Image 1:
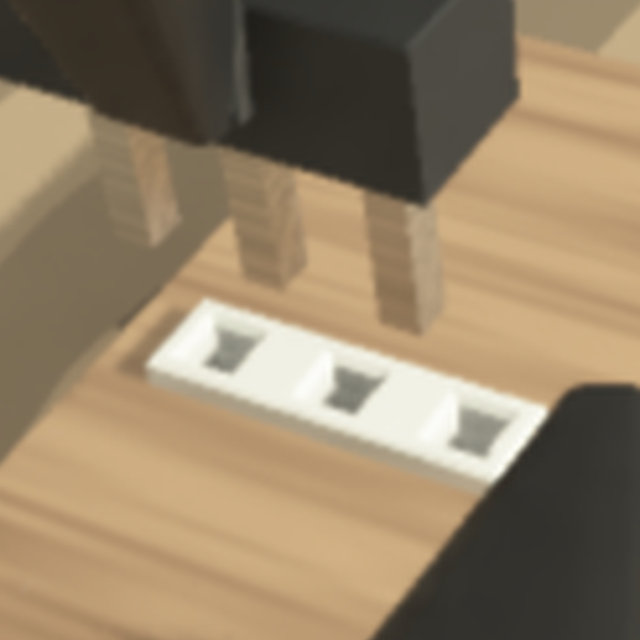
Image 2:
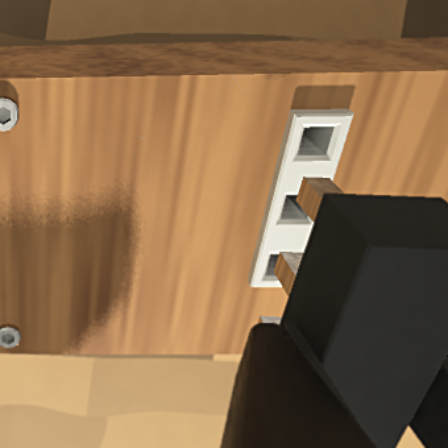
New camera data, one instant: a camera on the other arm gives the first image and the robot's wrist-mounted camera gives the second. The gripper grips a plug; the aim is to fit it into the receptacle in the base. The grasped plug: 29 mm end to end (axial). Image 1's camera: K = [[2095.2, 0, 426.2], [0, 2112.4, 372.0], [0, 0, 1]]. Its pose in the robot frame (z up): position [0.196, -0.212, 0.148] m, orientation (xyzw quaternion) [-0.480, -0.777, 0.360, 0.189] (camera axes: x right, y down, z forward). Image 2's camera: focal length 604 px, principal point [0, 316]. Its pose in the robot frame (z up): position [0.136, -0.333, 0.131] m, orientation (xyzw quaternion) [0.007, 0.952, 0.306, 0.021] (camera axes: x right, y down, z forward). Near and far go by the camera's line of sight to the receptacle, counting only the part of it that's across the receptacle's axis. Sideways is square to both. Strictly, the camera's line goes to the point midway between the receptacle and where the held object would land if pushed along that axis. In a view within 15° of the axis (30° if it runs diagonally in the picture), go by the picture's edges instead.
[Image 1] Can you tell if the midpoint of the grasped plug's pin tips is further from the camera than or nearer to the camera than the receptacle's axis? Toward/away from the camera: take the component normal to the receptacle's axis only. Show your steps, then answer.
Image 1: leading end at [276, 270], receptacle at [342, 382]
Image 2: leading end at [288, 262], receptacle at [298, 208]
Let g be the gap along the axis, d the offset away from image 1's camera, and s the offset to the right in image 1
s ≈ -4.2 mm
In image 1 it looks 8.9 mm out along the axis: 0.74 g + 0.67 d + 0.01 s = 8.9
In image 2 it looks -5.8 mm across the axis (right is positive): 0.98 d - 0.18 s = -5.8
Solving: g = 18.1 mm, d = -6.7 mm
Answer: nearer
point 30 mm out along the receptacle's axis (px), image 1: [310, 82]
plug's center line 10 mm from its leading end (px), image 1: [257, 165]
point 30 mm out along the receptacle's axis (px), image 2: [377, 304]
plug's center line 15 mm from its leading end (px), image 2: [324, 317]
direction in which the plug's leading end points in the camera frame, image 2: [0.07, -0.57, 0.82]
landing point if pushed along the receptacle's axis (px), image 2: [253, 210]
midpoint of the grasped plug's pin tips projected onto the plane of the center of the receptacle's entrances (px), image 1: [298, 443]

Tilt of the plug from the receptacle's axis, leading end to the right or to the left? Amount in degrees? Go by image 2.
1° right

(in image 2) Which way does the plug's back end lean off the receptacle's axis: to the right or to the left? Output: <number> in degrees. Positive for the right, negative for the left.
-1
